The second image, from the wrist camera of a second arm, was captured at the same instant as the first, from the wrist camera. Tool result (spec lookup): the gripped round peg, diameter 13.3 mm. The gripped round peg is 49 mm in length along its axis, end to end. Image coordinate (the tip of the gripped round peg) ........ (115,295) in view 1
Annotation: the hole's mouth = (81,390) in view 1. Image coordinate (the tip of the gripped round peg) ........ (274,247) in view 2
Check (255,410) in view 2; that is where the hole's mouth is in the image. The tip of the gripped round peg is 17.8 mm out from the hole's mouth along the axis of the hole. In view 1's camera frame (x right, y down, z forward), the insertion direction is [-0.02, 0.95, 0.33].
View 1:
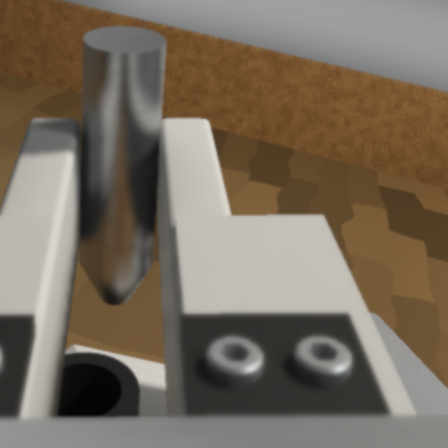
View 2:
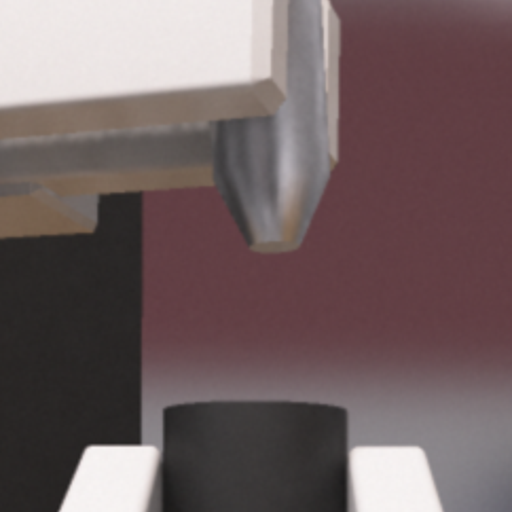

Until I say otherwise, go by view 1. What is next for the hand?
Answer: Tilt the gripped round peg's rear end 2° farther from the camera, pivoting on its tip. Move the gripped round peg 6 mm left and 4 mm closer to the camera. Then push it straight in.

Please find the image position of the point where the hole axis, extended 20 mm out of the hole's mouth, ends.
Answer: (80,298)

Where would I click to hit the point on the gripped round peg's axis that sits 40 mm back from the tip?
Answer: (122,92)

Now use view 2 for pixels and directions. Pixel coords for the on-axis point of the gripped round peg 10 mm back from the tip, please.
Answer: (270,160)

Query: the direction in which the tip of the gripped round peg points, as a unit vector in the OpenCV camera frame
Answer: [0.04, 0.99, -0.11]

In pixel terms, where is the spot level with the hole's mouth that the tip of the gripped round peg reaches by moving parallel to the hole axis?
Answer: (273,404)

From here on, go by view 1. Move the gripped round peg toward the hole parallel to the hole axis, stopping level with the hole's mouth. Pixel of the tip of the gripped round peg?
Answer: (114,375)
